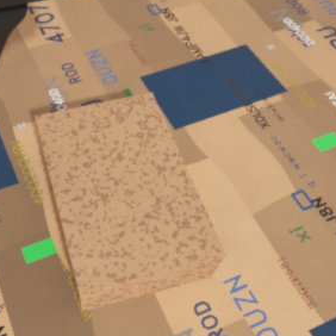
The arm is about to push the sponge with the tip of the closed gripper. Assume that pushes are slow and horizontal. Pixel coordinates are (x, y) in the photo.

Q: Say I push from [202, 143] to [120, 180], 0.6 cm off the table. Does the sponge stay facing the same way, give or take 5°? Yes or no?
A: No

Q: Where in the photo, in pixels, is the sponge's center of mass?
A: [119, 194]

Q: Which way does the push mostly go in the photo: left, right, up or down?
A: left
